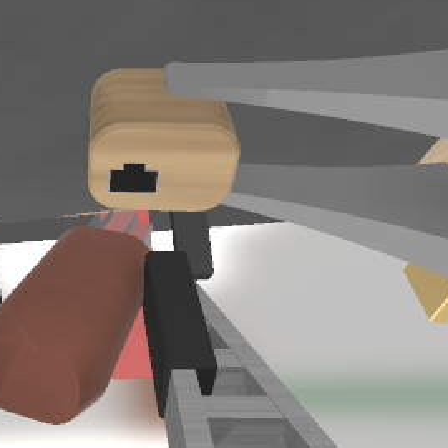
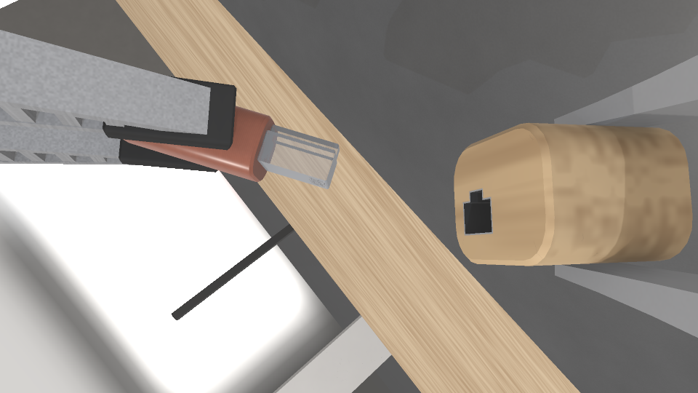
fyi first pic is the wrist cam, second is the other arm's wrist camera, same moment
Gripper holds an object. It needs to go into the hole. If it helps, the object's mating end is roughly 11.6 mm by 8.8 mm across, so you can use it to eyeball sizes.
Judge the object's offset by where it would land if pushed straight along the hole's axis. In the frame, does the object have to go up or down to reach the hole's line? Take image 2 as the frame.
It has to go down in the frame.

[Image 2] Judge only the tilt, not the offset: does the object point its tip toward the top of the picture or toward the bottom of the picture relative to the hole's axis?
down

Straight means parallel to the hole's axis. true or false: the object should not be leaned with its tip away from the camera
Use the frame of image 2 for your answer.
false

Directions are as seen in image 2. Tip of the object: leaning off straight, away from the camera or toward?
Toward

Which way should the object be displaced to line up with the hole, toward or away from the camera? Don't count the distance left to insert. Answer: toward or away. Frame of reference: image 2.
toward

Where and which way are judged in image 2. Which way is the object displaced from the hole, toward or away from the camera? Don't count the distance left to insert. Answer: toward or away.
away
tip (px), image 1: (123, 232)
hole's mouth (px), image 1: (133, 181)
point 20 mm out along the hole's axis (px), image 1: (136, 232)
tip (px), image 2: (332, 171)
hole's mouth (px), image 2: (477, 217)
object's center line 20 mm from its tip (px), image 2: (244, 144)
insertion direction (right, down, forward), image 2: [0.97, 0.00, 0.25]
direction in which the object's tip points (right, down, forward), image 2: [0.95, 0.29, -0.05]
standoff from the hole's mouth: 31.8 mm
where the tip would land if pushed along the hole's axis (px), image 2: (466, 172)
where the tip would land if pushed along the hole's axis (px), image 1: (120, 147)

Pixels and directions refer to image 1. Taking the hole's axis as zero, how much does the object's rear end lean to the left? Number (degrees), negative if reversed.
13

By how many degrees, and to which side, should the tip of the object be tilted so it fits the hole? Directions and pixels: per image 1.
13° to the left
